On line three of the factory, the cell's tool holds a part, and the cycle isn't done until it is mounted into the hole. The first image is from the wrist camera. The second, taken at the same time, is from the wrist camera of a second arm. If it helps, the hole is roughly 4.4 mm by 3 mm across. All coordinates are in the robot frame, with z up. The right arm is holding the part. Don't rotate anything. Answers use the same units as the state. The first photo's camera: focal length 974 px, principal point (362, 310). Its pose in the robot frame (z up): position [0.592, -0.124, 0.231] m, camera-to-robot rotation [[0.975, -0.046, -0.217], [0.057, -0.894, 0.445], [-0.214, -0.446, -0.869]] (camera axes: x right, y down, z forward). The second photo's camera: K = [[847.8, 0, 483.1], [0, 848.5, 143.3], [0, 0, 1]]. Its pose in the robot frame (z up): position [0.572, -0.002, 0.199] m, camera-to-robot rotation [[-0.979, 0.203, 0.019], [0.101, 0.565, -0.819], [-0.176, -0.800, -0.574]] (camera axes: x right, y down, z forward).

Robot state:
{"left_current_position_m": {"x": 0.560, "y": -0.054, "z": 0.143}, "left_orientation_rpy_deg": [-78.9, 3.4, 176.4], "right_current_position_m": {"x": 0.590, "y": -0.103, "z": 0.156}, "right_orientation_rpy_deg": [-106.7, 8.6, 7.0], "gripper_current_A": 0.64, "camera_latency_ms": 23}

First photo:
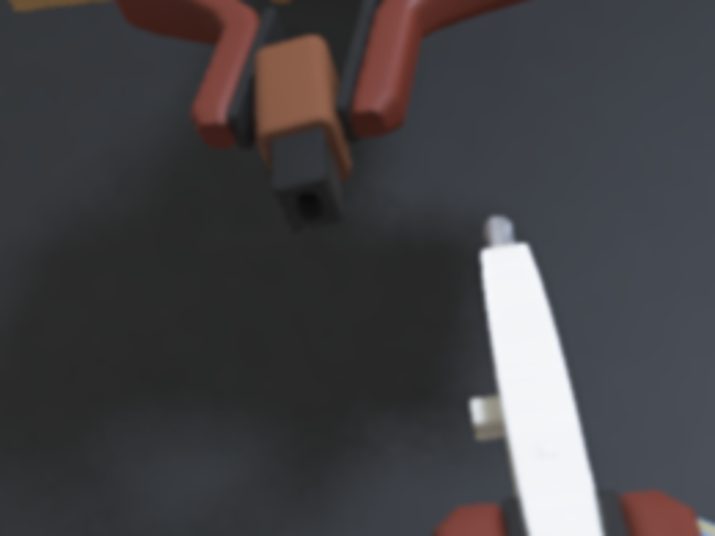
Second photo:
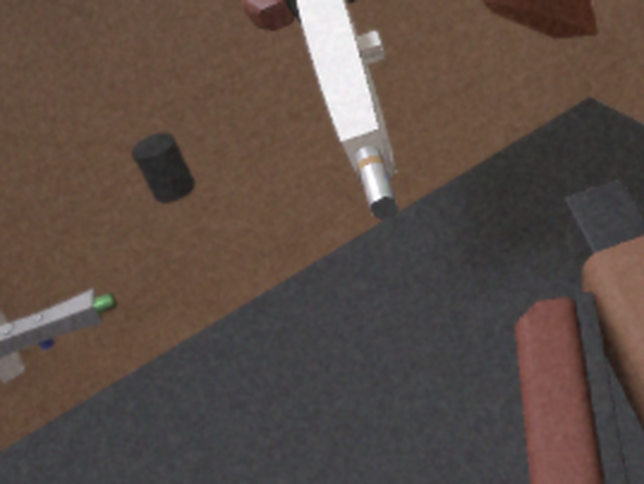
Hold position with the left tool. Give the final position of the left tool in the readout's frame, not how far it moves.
{"x": 0.560, "y": -0.054, "z": 0.143}

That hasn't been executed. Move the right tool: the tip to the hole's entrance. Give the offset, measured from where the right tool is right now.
{"x": -0.021, "y": 0.005, "z": -0.001}
